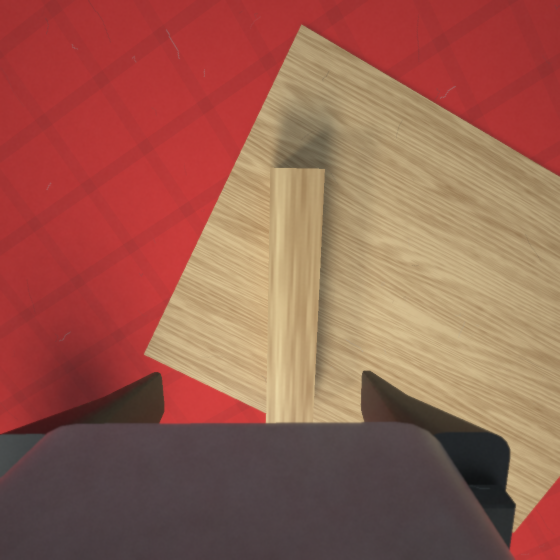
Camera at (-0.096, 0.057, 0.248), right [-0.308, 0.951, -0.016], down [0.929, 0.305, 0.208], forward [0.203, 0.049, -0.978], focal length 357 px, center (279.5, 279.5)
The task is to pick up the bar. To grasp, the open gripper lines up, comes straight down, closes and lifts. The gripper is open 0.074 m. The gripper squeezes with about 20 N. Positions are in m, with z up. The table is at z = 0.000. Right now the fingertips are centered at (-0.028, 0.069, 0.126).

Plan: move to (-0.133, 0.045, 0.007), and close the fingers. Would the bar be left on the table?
Yes.

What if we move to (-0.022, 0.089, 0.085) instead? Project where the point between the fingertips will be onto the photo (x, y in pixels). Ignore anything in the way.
(301, 371)

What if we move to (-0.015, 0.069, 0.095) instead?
(256, 380)

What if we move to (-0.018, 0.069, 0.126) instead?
(253, 416)
